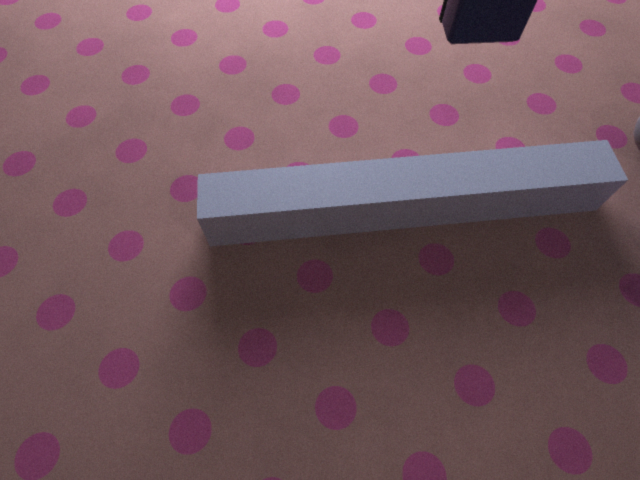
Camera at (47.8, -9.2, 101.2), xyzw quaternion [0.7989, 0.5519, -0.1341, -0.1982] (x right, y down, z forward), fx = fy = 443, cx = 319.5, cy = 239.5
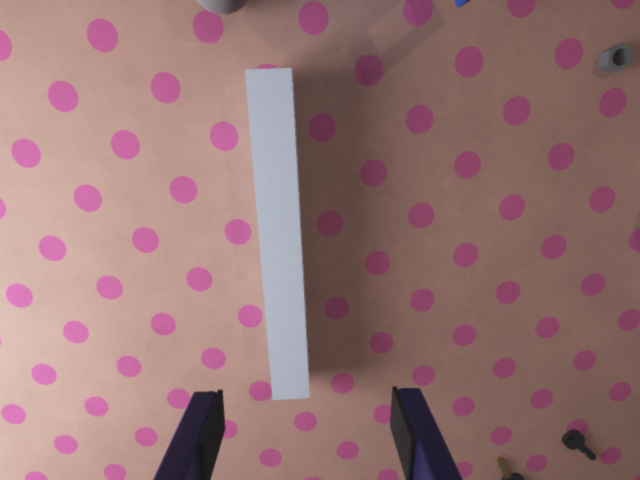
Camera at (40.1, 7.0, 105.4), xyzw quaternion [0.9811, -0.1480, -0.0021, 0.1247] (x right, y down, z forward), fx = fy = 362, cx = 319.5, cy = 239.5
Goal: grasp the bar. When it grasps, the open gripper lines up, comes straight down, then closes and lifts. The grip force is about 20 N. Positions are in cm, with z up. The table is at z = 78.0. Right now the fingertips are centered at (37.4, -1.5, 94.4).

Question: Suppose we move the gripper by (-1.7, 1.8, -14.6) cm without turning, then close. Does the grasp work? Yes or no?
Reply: Yes

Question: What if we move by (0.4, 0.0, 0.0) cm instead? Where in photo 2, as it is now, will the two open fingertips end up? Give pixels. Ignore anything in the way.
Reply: (234, 406) and (400, 403)

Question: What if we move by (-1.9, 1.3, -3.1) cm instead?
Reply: (188, 346) and (325, 344)
